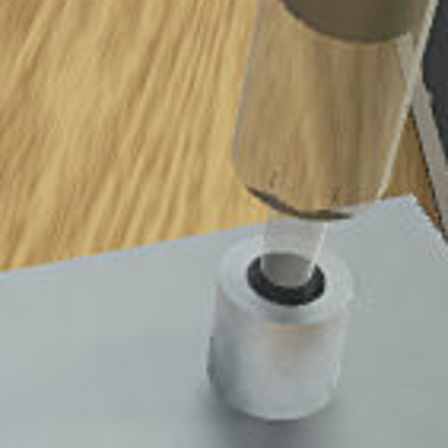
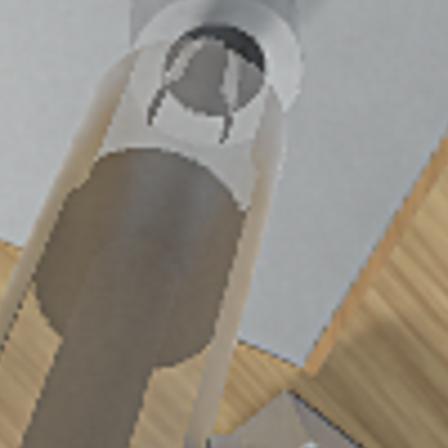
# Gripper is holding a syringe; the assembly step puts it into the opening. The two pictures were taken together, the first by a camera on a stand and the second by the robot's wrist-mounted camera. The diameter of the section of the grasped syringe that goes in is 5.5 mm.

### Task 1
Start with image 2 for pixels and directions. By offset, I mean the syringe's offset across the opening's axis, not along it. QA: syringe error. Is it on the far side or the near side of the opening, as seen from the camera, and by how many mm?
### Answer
Near side, 1.1 mm
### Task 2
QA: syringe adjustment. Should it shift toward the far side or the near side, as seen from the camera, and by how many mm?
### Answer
Far side, 1.1 mm
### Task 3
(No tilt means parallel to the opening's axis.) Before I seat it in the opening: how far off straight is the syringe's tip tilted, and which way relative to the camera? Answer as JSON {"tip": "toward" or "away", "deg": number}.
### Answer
{"tip": "away", "deg": 6}
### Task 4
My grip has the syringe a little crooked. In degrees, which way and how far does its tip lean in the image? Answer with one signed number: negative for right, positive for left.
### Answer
-7°
